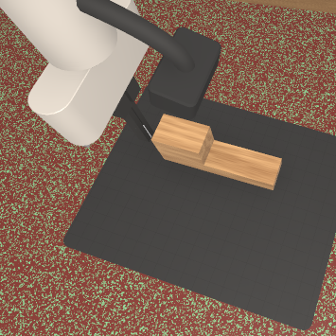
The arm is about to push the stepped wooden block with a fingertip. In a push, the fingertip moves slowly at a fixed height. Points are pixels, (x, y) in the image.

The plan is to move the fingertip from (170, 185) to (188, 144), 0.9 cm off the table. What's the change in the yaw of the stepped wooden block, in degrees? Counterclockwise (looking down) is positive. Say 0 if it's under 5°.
-22
